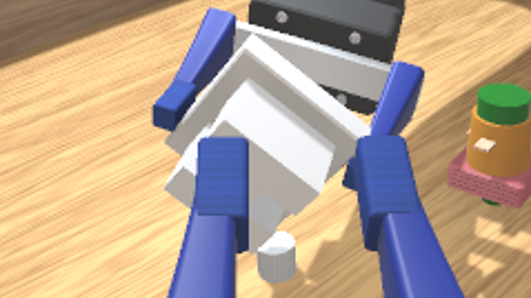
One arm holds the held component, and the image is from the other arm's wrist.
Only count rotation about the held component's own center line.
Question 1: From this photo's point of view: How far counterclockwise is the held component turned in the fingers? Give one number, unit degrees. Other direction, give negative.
-28

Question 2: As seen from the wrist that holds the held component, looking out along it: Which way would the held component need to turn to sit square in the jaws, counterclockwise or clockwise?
Clockwise

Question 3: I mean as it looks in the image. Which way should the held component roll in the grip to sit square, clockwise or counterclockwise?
Counterclockwise

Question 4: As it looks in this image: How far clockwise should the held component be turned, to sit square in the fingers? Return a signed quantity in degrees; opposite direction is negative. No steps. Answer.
-28
